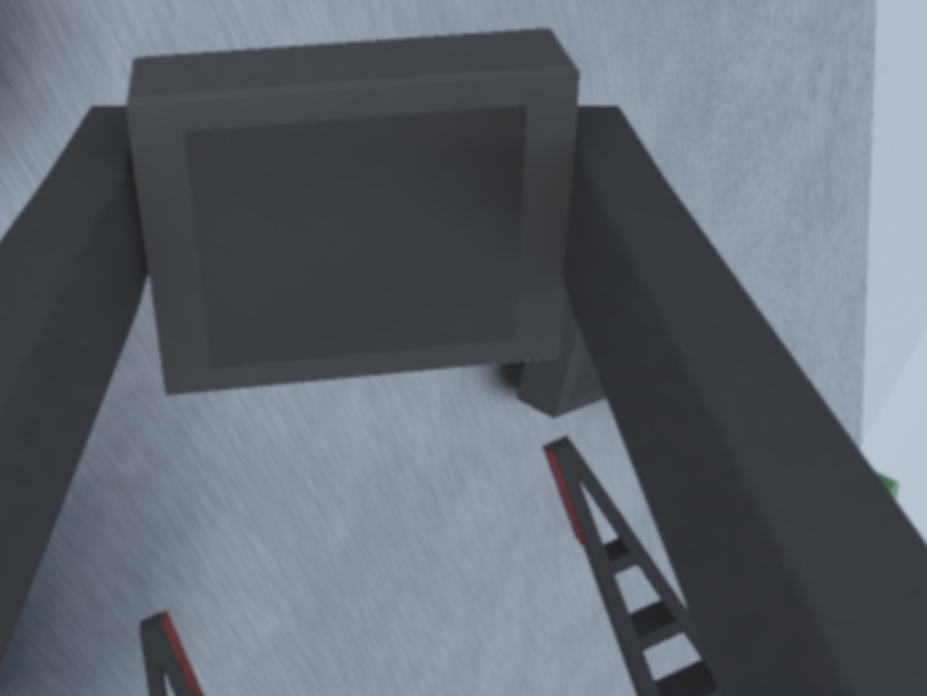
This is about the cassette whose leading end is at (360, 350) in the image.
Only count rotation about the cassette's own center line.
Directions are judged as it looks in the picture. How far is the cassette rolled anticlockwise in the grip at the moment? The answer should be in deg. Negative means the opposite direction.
+6
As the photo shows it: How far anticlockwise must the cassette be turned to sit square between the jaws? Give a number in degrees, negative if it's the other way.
-6
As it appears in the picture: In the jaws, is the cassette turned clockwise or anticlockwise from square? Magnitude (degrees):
anticlockwise, 6 degrees
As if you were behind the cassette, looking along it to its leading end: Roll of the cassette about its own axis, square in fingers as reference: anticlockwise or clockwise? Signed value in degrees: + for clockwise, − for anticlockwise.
-6
